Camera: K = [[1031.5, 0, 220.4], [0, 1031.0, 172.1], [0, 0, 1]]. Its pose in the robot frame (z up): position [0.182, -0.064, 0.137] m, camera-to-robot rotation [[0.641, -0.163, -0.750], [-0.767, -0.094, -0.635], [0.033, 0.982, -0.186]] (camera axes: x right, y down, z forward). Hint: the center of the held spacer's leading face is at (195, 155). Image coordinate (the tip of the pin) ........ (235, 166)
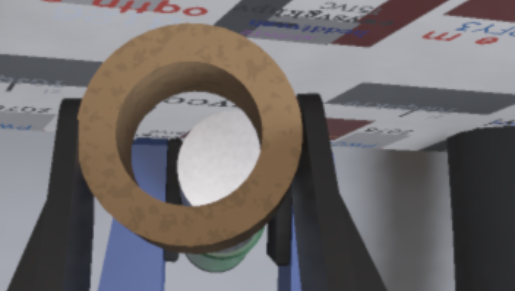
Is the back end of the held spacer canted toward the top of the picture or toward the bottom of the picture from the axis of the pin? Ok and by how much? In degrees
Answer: 0°
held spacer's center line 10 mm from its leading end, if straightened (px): (195, 140)
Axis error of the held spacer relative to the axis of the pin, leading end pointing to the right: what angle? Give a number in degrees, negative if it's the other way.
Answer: 3
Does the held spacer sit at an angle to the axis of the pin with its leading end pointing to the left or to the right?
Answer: right
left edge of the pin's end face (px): (177, 166)
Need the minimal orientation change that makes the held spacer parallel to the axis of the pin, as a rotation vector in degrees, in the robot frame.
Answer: [0, 0, -3]
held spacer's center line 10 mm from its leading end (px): (191, 140)
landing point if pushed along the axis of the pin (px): (195, 166)
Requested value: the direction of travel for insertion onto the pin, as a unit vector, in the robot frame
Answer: [-0.78, -0.62, -0.05]
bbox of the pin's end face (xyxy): [178, 110, 292, 223]
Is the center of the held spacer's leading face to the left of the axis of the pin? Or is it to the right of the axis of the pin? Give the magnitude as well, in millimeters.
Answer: 4.9 mm left
